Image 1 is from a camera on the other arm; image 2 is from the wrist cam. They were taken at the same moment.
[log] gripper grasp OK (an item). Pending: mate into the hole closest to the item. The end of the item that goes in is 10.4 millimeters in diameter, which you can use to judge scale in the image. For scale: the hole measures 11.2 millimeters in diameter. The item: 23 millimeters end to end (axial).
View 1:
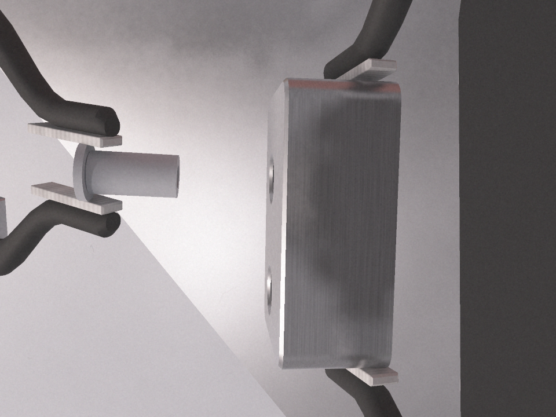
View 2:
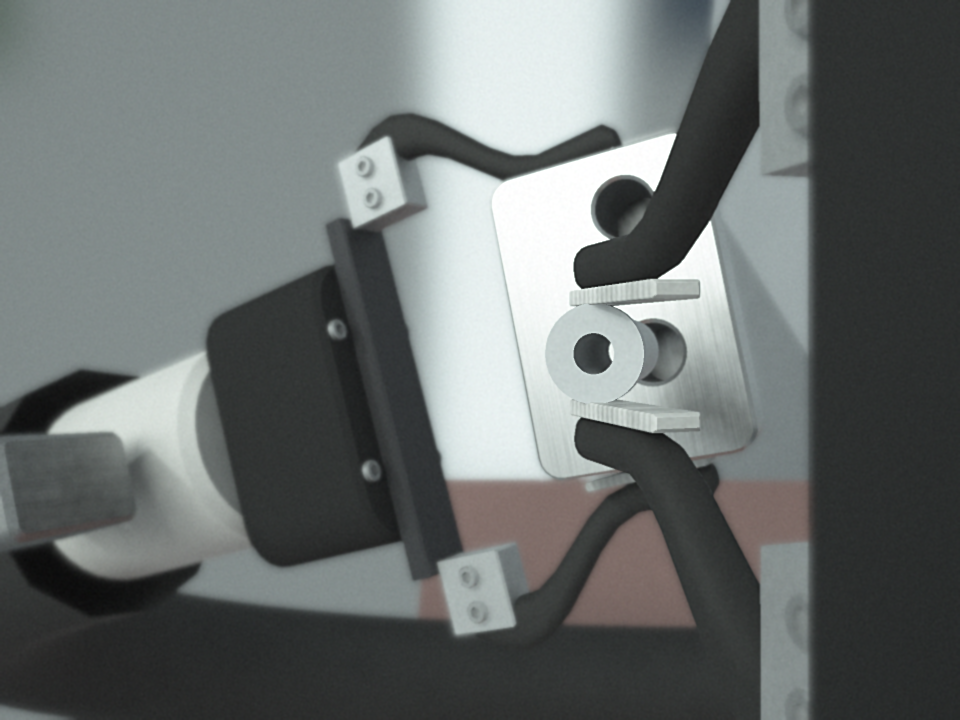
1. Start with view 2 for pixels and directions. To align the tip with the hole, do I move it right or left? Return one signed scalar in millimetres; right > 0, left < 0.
0.2

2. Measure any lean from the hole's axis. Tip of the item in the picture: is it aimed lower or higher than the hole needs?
higher

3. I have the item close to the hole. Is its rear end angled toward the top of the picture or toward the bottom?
Bottom
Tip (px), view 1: [177, 176]
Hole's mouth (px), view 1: [271, 178]
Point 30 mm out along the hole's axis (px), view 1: [147, 176]
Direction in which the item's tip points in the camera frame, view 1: [0.99, 0.05, 0.11]
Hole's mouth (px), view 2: [652, 352]
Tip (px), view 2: [626, 350]
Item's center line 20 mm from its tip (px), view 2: [597, 353]
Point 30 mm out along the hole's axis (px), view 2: [618, 349]
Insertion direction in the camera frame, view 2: [0.36, 0.01, 0.93]
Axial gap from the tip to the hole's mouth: 22.8 mm
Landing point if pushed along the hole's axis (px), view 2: [651, 353]
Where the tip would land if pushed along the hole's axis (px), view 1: [271, 178]
